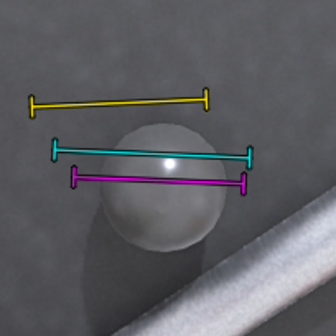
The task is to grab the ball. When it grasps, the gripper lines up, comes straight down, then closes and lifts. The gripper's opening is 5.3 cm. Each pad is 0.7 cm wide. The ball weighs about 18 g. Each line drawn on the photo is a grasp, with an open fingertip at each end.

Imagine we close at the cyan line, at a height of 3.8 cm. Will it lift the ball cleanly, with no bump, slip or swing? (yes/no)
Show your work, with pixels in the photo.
Open fingertips: (54, 149) and (249, 157)
Way in: clear.
Between the pads: nothing. They close 0.3 cm short of it.
Answer: no
